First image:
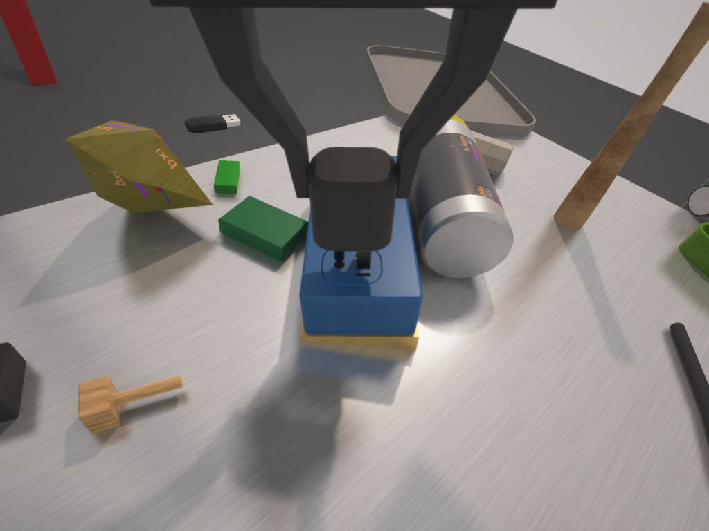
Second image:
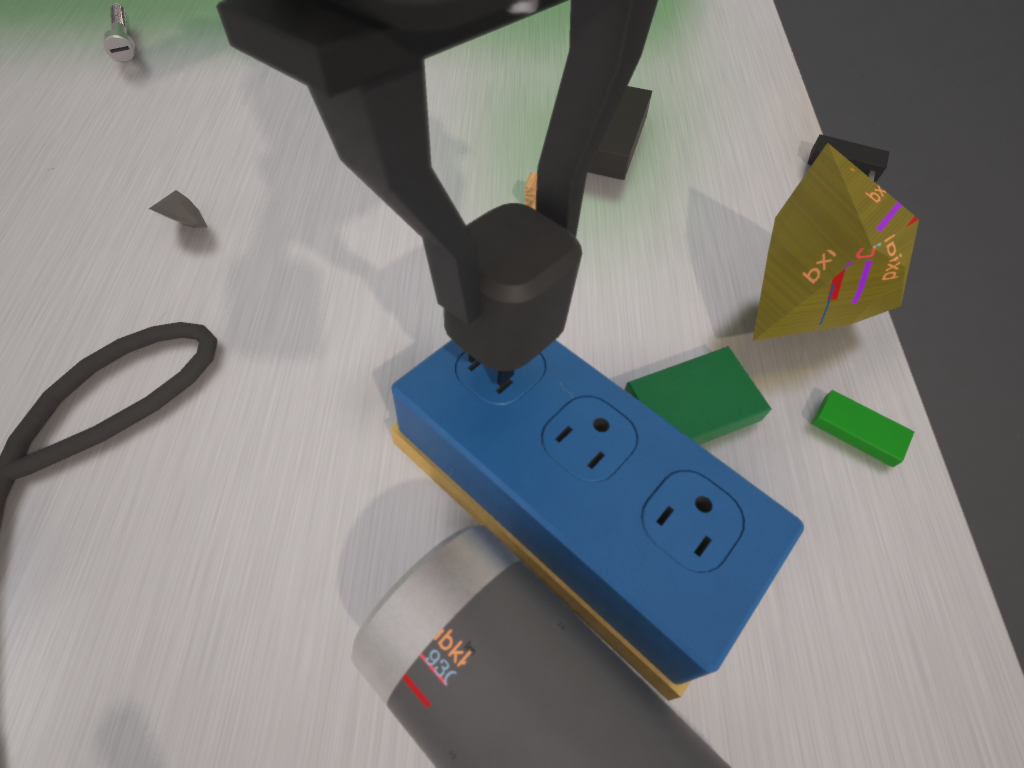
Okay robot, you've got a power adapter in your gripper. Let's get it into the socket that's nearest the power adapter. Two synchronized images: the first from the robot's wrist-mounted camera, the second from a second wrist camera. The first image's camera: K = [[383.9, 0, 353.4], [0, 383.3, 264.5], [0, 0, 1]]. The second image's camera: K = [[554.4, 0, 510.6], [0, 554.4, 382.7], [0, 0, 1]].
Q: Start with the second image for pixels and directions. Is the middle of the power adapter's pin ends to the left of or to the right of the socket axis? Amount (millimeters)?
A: 0 mm
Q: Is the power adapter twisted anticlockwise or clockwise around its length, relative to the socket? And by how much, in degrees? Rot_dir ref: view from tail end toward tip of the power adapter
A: 0 deg
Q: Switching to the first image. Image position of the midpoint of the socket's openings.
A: [351, 264]
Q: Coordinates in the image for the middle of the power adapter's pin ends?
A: [352, 258]
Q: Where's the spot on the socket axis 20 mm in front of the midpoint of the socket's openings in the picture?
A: [352, 232]
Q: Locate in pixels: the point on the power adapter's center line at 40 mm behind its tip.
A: [352, 185]
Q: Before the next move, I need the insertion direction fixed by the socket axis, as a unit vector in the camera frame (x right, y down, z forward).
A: [-0.01, 0.70, 0.71]
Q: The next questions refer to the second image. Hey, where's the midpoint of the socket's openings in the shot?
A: [500, 366]
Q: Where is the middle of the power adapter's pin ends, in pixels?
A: [501, 359]
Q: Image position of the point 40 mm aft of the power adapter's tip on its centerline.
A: [510, 270]
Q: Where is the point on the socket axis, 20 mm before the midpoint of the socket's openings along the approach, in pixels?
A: [504, 327]
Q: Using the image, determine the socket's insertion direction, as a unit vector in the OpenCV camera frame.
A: [-0.07, 0.57, 0.82]
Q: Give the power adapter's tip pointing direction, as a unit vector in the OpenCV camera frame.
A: [-0.07, 0.57, 0.82]
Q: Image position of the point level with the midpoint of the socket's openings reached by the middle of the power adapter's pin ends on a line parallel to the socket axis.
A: [501, 366]
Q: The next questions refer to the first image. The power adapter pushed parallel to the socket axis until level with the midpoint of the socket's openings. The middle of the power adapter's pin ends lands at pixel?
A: [351, 264]
